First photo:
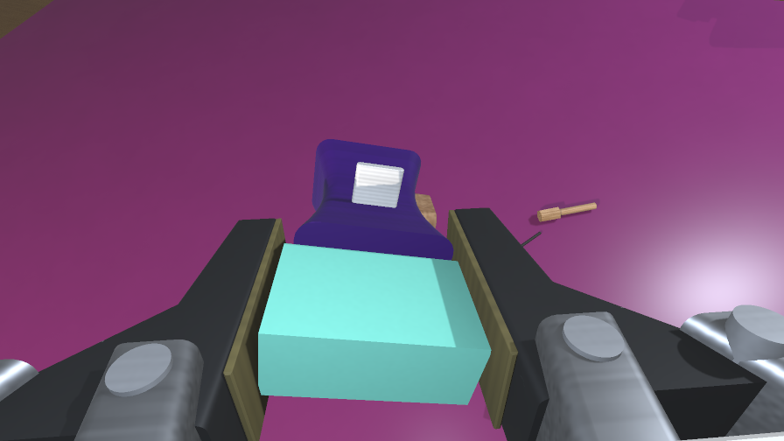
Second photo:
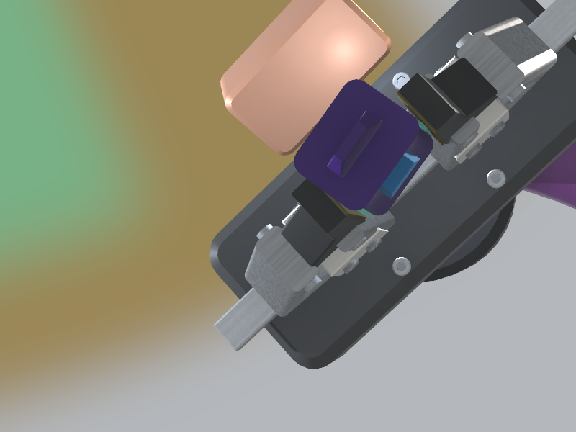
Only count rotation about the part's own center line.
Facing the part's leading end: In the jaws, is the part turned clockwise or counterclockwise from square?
Counterclockwise
